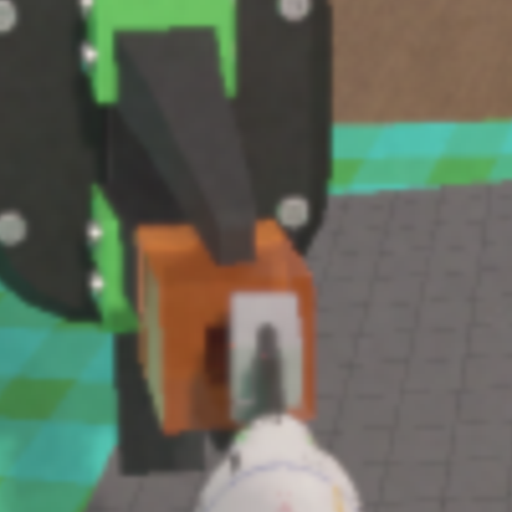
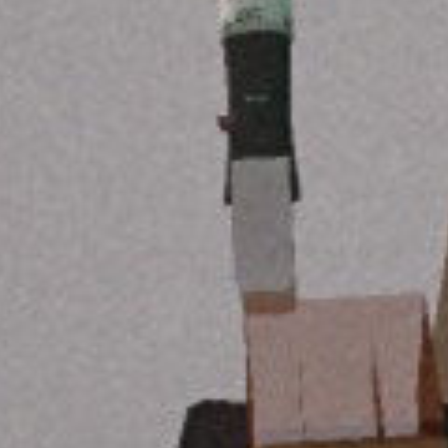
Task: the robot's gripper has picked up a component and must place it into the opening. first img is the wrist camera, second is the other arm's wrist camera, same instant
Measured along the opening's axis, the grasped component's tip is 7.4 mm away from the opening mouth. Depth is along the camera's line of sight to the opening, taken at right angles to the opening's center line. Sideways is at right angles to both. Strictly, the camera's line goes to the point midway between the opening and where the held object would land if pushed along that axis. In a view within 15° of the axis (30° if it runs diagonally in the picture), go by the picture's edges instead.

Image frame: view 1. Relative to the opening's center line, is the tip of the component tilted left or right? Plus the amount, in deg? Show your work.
Tip at (263, 319)
30 mm back along its center line: (271, 439)
If it were straight, that would be at (329, 435)
The difference has a component of 52.4 px left
At about 12.4 px/mm, that's 52.4 / 12.4 = 4.2 mm
Its rear end leans asin(4.2 / 30) = 8° that way, so its tip points right
Final answer: 8° right

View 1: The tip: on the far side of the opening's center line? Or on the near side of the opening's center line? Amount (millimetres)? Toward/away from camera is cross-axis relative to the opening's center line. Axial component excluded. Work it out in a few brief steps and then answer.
View 1: tip at (263, 319), opening at (238, 355)
View 2: tip at (266, 303), opening at (335, 351)
Let g be the gap along the axis, d the offset away from view 1's camera, and s the offset to the right in view 1
s ≈ 3.9 mm
In view 1 it looks -2.0 mm out along the axis: 0.37 g + 0.93 d - 0.03 s = -2.0
In view 2 it looks 5.3 mm out along the axis: 0.8 g - 0.28 d - 0.53 s = 5.3
Solving: g = 7.5 mm, d = -5.0 mm
Final answer: 5.0 mm to the near side
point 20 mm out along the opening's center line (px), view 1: (273, 427)
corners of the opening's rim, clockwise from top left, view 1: (204, 326), (270, 321), (271, 383), (206, 388)
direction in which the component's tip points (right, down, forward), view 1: [-0.05, -0.17, 0.99]
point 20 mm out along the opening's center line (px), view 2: (321, 198)
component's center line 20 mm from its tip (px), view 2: (260, 142)
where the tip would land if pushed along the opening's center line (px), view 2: (268, 364)
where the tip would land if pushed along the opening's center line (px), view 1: (251, 297)

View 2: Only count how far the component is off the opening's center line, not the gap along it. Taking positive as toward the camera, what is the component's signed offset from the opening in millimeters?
-1.3 mm

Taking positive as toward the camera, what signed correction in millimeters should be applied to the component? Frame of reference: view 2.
+1.3 mm
